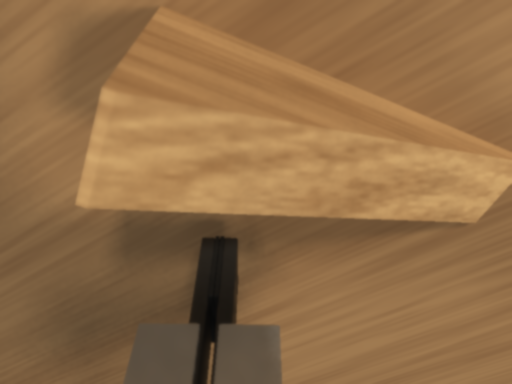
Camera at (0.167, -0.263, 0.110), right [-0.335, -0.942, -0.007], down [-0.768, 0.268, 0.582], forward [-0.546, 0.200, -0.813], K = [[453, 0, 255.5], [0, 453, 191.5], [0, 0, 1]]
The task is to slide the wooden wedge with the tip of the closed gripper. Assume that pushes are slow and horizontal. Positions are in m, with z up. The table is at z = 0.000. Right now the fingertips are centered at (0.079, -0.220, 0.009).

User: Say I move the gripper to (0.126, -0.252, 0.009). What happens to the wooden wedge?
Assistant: It slides, and turns clockwise by about 25° (seen from above).

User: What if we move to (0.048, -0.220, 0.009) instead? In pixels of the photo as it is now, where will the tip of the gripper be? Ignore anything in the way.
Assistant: (255, 322)

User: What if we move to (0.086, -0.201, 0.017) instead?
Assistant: (152, 276)

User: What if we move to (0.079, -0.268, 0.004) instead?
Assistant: (374, 207)

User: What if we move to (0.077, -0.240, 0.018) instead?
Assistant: (287, 267)
